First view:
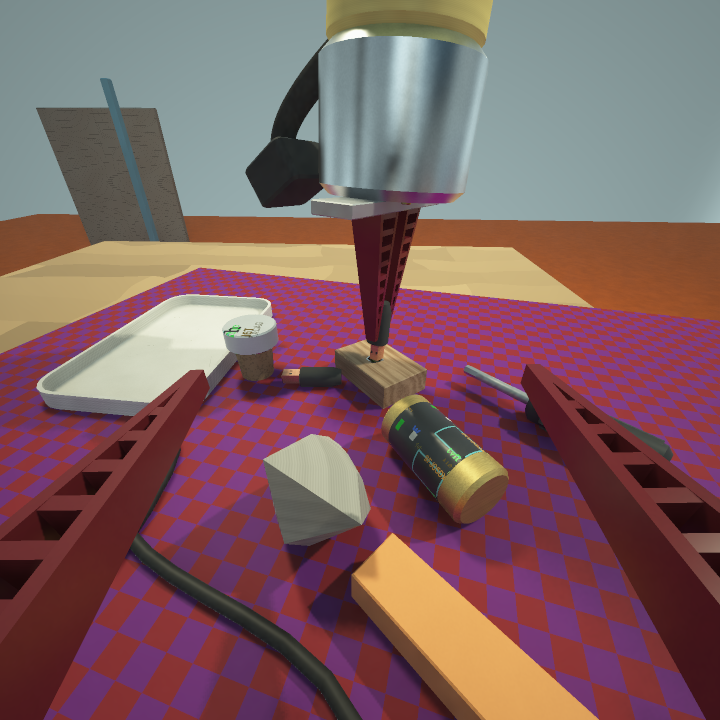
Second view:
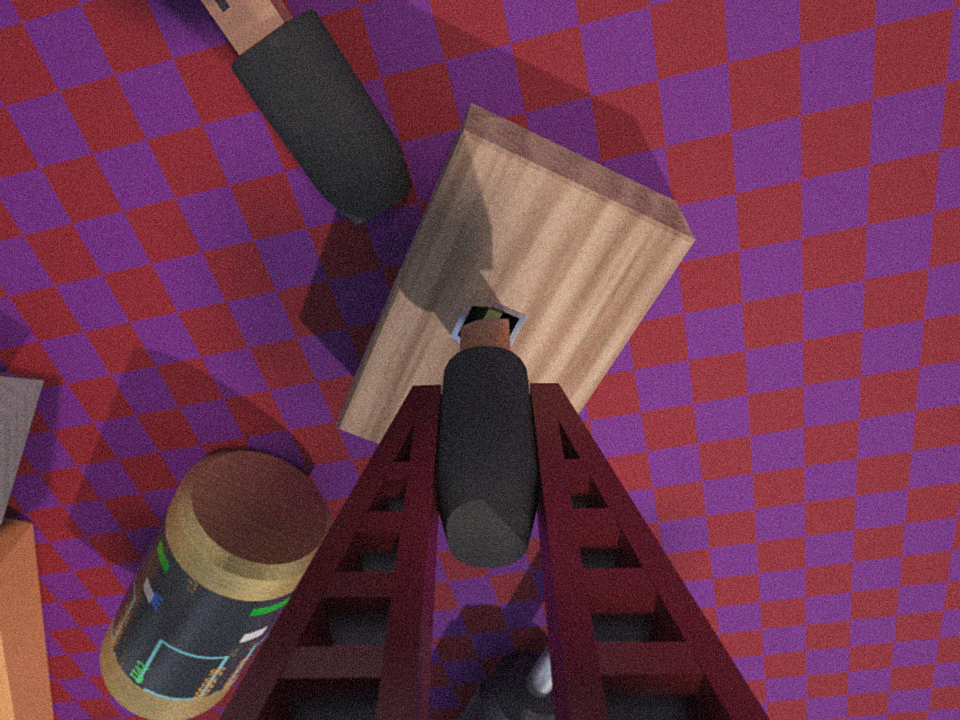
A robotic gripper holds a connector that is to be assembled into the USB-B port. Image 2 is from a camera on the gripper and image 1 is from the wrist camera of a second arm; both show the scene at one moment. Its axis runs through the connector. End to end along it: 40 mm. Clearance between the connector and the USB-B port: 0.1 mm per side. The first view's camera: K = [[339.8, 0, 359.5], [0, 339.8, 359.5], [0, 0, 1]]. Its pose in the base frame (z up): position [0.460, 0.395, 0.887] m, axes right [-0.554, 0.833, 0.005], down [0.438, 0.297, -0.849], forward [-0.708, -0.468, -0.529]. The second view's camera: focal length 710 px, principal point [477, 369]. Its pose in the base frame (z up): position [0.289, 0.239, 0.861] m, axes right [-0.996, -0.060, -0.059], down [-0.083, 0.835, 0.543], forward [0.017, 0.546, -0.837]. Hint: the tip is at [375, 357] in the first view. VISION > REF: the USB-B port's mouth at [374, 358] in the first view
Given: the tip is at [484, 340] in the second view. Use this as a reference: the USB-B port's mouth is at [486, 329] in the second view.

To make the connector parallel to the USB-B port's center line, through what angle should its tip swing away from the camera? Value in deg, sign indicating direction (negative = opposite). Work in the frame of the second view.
1
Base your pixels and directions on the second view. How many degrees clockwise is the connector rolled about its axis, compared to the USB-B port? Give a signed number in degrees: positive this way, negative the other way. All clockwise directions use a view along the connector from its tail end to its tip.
-25
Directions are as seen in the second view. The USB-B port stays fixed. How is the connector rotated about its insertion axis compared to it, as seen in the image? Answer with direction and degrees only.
counterclockwise 25 degrees
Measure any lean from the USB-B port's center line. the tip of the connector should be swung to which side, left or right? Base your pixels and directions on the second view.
right
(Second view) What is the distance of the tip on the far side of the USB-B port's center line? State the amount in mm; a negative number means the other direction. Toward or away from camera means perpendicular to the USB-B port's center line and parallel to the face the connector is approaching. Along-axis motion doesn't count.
1.2
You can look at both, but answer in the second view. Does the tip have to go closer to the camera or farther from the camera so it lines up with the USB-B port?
closer
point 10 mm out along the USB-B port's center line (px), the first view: [374, 346]
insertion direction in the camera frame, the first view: [-0.01, 0.85, 0.53]
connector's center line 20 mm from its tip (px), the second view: [486, 421]
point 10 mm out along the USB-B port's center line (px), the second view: [483, 364]
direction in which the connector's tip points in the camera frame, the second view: [0.00, -0.57, 0.82]
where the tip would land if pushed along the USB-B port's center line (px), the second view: [485, 336]
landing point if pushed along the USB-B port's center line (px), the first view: [375, 359]
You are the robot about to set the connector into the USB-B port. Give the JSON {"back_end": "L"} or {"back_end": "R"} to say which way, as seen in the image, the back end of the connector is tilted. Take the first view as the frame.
{"back_end": "R"}
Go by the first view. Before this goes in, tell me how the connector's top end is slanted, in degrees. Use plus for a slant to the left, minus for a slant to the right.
-3°
